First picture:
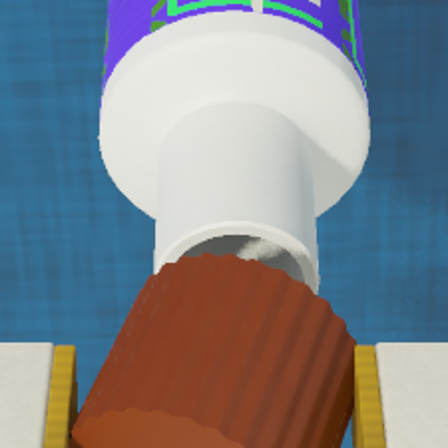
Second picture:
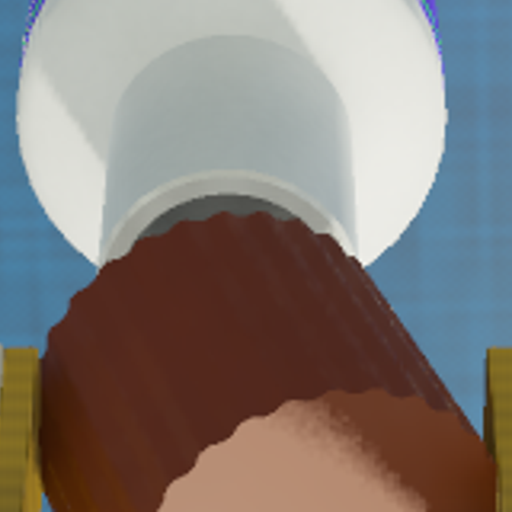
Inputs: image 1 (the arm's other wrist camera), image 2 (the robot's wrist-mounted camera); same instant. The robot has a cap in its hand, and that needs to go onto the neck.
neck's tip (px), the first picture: (236, 284)
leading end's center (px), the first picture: (247, 344)
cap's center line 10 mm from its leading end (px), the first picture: (209, 434)
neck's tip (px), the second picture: (228, 291)
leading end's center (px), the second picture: (210, 385)
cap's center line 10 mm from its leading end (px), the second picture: (270, 492)
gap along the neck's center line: 7.8 mm
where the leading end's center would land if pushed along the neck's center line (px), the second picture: (212, 304)
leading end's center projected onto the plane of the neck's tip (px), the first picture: (246, 277)

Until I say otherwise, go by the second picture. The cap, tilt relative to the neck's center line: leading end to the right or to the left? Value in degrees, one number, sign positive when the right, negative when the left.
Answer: -19

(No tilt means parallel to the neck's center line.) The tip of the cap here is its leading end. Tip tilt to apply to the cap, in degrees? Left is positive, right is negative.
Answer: -19°

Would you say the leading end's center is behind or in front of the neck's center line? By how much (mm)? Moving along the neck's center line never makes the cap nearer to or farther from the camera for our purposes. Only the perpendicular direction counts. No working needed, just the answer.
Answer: 0.9 mm behind

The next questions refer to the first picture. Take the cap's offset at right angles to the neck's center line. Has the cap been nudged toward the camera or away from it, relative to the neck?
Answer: Toward it

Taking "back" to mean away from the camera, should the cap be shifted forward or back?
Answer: back
